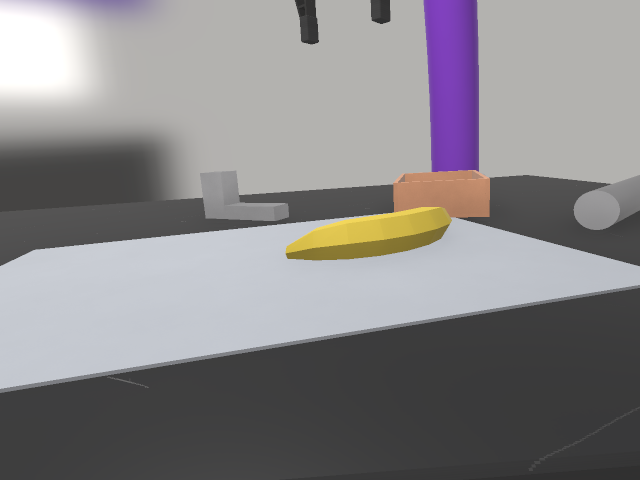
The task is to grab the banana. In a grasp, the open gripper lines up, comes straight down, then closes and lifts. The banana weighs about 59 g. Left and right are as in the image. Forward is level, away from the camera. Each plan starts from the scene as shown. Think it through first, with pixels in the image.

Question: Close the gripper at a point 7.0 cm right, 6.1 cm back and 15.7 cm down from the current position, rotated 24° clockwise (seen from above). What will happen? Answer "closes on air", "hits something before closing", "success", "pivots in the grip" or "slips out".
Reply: Open fingertips: (418, 214) and (479, 224)
Their height above the table: 1.1 cm
Way in: clear.
The fingers overlap it by 1.0 cm from their tips.
They meet a corner or a slope.
That's too steep for friction to hold.
Answer: slips out

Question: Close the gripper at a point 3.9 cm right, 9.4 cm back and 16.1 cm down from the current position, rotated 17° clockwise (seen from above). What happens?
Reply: Open fingertips: (385, 229) and (454, 241)
Their height above the table: 0.7 cm
Way in: clear.
The fingers overlap it by 1.7 cm from their tips.
Width at the pads: 2.9 cm
Once gripped, the pads press on it about 5° from head-on.
Weight: about 59 g
Center of mass: (392, 231), 1.9 cm horizontally from the middle of where it's gripped
The pads can hold that.
Answer: It's held firmly, and lifts cleanly.

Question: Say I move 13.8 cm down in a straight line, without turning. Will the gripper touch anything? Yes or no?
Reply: Path of the gripper's tip: (343, 32) to (351, 193)
Height above the table: 16.8 cm to 3.0 cm
Nothing is in the way.
Answer: No
